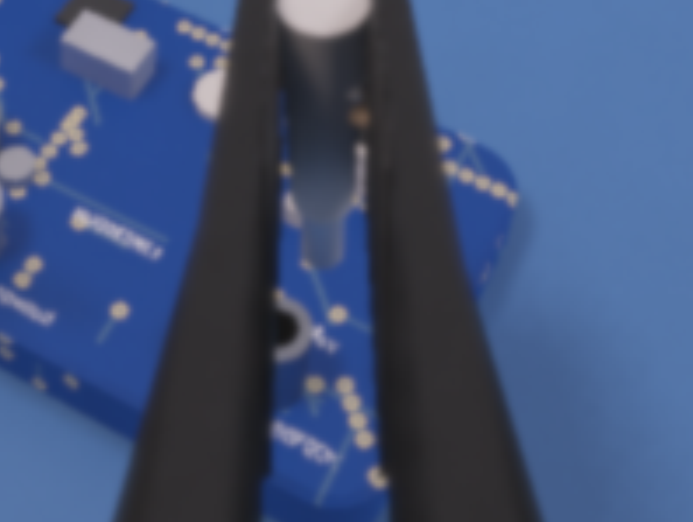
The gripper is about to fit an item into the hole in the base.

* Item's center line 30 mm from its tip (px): (323, 36)
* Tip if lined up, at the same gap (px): (289, 235)
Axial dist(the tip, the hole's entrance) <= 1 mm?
No
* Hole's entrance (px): (278, 328)
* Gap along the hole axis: 15.5 mm
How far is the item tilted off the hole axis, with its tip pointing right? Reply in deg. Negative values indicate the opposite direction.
4
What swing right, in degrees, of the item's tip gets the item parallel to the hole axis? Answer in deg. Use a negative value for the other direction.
-4
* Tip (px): (322, 251)
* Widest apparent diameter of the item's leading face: 43 px
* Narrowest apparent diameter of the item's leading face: 38 px
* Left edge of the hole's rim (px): (257, 325)
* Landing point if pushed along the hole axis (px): (309, 343)
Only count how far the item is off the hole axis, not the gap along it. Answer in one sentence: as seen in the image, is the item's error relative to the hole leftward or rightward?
Its error is rightward.
